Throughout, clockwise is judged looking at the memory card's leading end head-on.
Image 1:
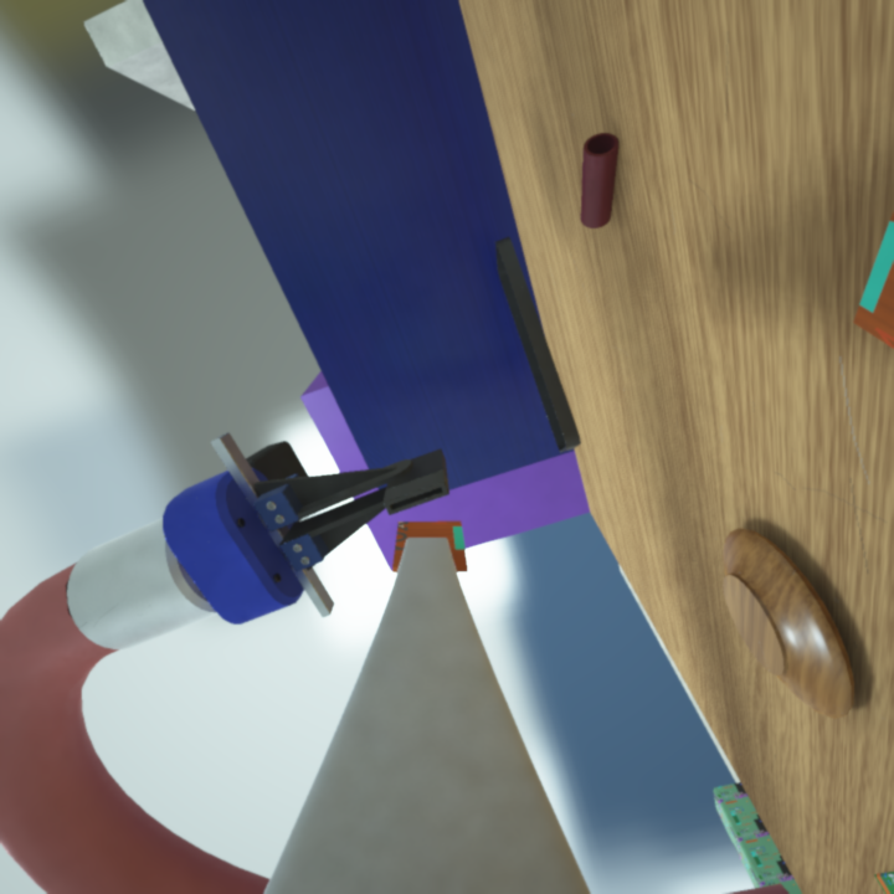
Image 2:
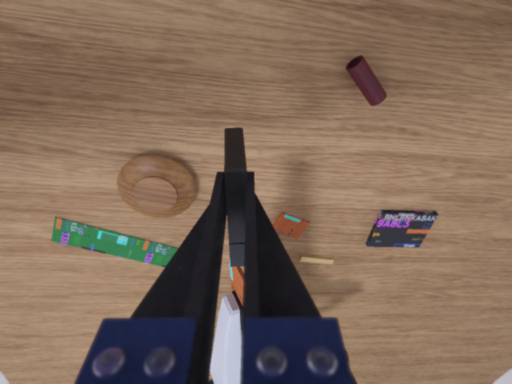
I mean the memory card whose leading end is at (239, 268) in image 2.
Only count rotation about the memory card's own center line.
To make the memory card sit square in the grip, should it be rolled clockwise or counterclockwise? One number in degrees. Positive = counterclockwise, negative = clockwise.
0

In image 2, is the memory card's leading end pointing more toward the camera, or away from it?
Toward
